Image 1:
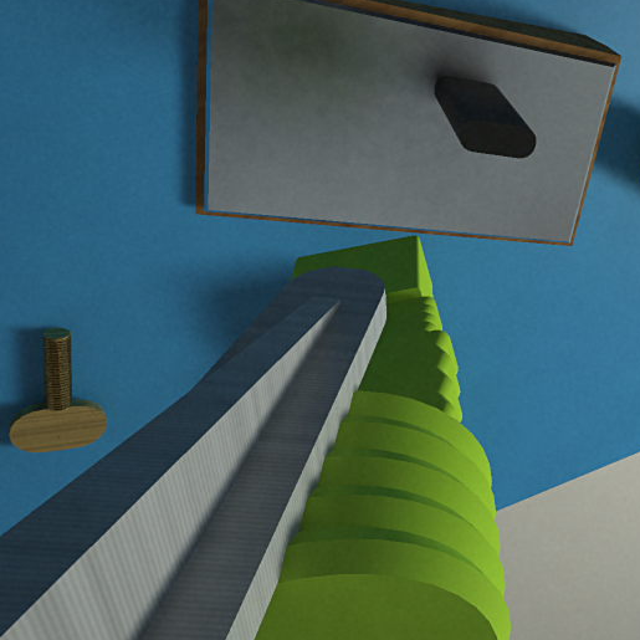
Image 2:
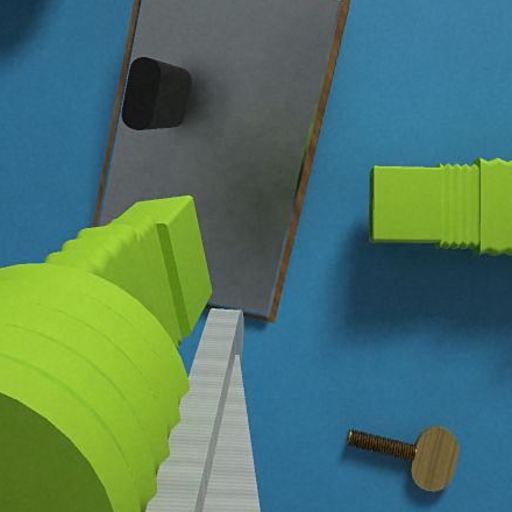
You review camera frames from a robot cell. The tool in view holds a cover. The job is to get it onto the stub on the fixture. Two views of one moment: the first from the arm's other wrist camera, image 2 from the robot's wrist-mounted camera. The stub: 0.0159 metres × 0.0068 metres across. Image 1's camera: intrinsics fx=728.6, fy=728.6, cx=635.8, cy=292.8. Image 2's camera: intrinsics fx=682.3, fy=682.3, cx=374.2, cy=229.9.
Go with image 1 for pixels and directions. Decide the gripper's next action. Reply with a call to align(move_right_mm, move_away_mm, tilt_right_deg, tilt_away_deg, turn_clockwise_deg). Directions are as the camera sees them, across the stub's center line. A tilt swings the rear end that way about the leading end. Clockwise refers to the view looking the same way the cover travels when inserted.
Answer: align(31.6, -4.0, 7, 3, 21)
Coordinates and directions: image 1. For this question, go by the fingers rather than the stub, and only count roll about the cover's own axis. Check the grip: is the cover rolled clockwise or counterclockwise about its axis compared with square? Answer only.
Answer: Counterclockwise
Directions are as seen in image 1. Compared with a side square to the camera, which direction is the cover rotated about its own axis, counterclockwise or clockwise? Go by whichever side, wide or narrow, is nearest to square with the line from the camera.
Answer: Counterclockwise
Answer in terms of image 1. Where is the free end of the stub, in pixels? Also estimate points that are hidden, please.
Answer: (498, 139)
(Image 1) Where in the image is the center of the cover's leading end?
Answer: (366, 273)
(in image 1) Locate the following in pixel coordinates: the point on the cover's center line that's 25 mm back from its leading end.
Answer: (357, 356)
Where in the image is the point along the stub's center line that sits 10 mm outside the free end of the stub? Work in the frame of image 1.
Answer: (510, 157)
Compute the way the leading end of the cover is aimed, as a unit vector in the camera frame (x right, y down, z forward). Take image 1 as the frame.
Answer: [-0.26, -0.50, 0.83]
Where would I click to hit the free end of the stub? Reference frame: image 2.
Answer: (141, 93)
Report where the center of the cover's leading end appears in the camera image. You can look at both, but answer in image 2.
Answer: (174, 249)
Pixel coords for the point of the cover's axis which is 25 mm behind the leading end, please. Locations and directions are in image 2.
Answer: (134, 300)
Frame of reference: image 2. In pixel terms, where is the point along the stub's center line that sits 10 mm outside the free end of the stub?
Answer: (127, 92)
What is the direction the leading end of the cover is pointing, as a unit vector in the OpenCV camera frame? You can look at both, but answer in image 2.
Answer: [-0.03, -0.29, 0.96]
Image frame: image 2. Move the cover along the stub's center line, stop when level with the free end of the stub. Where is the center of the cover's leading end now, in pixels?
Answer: (201, 226)
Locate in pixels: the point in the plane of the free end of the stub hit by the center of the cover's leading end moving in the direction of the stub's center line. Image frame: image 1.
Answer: (355, 209)
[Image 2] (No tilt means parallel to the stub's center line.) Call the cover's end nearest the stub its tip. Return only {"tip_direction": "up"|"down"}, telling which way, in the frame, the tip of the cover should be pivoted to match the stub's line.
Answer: {"tip_direction": "down"}
